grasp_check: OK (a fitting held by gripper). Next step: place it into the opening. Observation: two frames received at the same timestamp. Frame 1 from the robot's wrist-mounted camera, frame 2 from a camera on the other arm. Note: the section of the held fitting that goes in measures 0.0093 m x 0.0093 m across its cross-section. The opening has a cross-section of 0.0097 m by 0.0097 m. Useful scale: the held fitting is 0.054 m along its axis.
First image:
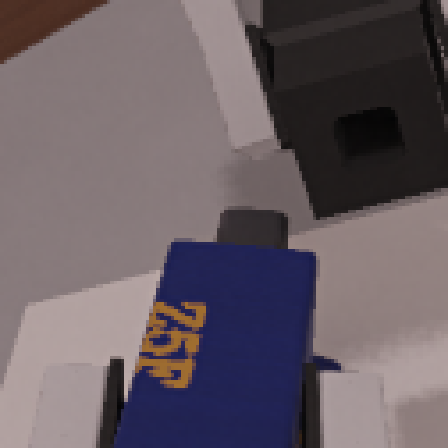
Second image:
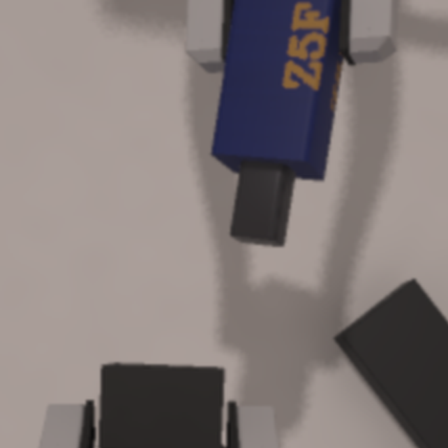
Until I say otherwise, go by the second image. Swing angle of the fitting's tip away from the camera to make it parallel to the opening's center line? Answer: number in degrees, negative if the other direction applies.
0
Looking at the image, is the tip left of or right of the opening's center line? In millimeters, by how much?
Right, 16.4 mm
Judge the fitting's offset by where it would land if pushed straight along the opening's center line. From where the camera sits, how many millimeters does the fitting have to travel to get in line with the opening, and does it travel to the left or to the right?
16.4 mm, to the left
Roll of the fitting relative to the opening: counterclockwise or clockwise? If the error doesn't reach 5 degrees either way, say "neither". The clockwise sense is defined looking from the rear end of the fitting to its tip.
Clockwise
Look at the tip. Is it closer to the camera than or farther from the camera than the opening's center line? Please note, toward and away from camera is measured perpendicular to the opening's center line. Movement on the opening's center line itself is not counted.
Closer
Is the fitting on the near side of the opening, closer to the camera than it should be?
Yes
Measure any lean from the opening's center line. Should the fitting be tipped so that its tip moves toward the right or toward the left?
Its tip should move toward the right.
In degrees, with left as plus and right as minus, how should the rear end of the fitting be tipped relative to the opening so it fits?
+6°
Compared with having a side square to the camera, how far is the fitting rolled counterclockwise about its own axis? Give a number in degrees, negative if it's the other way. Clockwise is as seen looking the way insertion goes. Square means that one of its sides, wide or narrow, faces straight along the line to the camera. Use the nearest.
-17
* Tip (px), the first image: x=254, y=236
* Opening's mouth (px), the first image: x=369, y=139
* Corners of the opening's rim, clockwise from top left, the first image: x=329, y=119, x=393, y=103, x=408, y=158, x=346, y=174
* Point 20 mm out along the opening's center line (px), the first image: x=377, y=210
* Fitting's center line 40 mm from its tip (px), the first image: x=214, y=432
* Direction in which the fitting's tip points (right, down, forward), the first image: [0.11, -0.59, 0.80]
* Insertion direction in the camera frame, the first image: [0.00, -0.57, 0.82]
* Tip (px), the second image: x=257, y=241
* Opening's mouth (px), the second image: x=166, y=366
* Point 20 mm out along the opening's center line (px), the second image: x=170, y=263
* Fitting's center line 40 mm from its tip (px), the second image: x=290, y=32
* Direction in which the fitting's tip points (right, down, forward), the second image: [-0.15, 0.99, 0.02]
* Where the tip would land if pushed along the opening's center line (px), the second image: x=251, y=370
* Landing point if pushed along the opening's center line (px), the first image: x=255, y=147
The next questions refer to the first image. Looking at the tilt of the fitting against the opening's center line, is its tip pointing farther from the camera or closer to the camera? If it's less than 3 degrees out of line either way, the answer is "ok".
ok
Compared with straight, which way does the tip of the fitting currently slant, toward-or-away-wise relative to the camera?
Toward the camera
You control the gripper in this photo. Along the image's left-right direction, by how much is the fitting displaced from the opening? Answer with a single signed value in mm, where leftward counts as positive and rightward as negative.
+16.8 mm
